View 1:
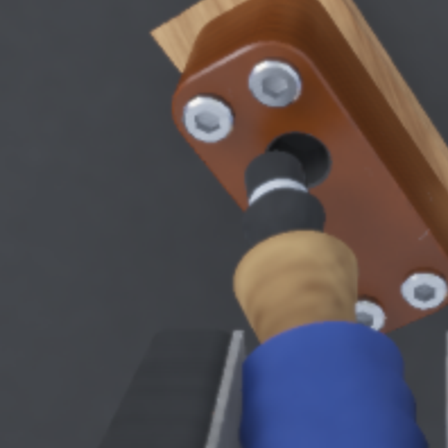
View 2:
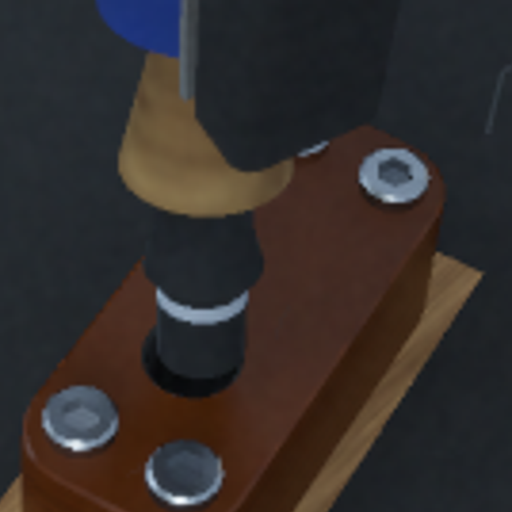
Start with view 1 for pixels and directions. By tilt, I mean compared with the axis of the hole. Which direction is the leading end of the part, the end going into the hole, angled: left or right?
left
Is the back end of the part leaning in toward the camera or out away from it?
away
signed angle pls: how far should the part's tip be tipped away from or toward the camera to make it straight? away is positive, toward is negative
+2.4°
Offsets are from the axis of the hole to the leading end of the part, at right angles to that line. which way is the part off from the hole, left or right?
left
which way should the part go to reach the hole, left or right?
right
